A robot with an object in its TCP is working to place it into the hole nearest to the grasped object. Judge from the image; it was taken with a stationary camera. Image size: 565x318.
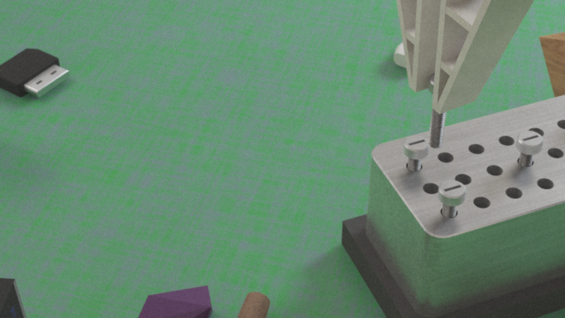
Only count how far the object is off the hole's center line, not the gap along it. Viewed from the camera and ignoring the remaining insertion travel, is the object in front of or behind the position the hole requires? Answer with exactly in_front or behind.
behind
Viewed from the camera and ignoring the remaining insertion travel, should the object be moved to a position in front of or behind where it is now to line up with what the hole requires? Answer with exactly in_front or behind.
in_front
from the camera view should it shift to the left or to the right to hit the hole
to the right
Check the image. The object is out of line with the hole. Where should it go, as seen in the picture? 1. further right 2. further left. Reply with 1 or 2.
1
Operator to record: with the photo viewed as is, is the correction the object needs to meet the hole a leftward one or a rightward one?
Rightward
